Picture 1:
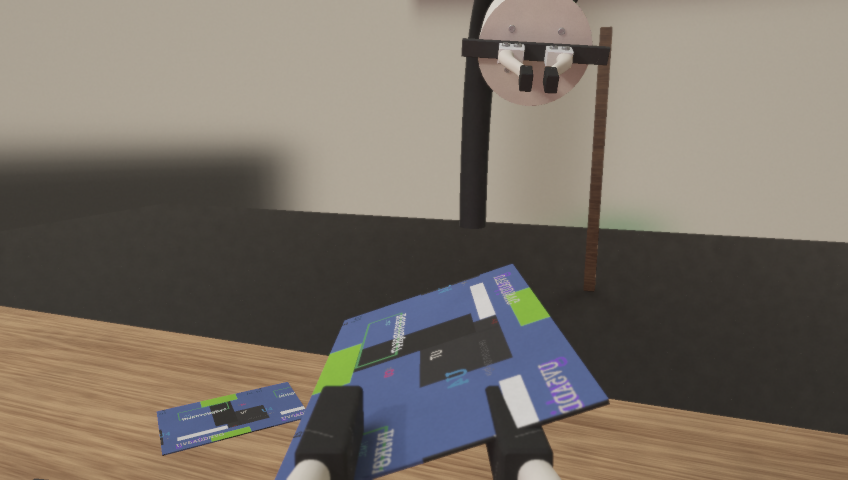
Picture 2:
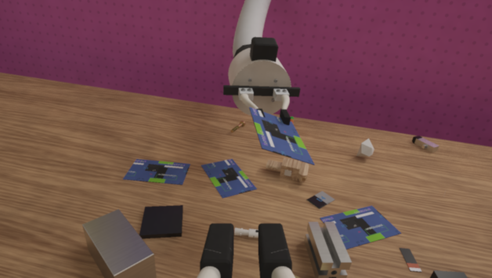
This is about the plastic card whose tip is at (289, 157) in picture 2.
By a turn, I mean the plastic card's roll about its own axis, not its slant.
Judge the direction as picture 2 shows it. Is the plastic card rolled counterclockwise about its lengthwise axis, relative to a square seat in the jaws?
no
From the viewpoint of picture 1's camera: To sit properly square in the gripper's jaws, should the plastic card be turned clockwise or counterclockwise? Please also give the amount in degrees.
19° clockwise
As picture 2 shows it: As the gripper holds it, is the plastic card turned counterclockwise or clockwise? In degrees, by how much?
19° clockwise
